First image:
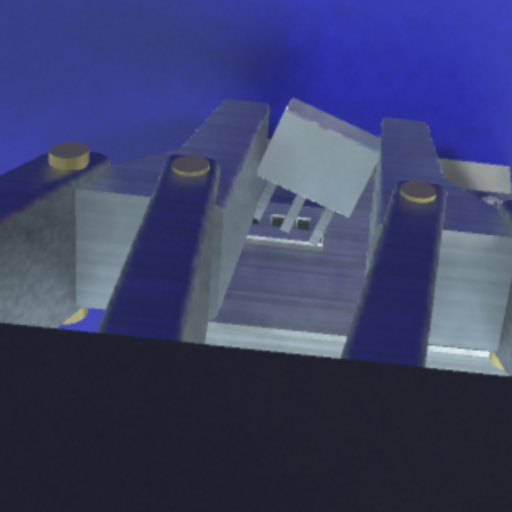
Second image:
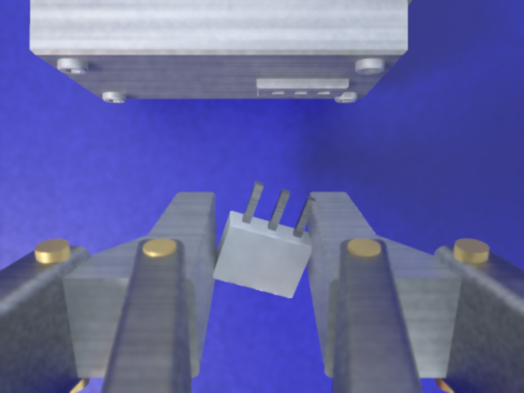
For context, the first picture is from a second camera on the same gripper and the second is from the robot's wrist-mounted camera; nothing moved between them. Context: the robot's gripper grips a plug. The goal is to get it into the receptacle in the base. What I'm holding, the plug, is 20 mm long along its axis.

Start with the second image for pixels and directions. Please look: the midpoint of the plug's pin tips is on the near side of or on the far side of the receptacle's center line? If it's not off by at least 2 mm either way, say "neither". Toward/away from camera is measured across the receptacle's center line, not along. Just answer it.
near side
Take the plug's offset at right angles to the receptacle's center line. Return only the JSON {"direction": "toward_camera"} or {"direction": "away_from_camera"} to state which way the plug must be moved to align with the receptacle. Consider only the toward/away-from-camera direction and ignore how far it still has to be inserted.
{"direction": "away_from_camera"}
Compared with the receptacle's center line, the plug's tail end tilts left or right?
left
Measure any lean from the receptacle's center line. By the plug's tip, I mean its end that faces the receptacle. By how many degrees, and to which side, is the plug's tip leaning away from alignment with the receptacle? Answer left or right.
20 degrees, right
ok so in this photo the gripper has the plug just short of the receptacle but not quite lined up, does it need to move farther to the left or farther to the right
farther to the right
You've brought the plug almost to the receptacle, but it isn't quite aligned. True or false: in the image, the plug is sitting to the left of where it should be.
True
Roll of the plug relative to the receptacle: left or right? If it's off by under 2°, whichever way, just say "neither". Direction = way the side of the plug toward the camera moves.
right
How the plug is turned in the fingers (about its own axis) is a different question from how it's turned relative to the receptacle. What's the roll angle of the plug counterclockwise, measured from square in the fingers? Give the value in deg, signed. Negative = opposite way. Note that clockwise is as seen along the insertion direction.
-2
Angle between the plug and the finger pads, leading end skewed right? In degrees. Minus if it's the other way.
19
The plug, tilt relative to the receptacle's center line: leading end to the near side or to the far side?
near side
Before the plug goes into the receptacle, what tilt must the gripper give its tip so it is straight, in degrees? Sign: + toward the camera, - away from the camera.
-23°
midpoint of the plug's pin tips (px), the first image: (285, 229)
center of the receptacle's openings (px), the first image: (277, 220)
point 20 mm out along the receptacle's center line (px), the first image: (278, 153)
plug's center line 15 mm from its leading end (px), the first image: (322, 152)
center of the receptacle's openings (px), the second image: (301, 92)
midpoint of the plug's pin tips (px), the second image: (285, 191)
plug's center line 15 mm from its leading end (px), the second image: (260, 258)
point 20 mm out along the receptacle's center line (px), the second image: (301, 184)
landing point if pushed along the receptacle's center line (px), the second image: (285, 71)
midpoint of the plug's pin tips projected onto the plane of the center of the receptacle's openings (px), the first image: (283, 302)
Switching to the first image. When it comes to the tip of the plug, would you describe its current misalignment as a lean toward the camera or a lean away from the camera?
Toward
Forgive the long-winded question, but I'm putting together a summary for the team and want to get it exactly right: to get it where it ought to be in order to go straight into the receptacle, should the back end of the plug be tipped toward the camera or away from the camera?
Toward
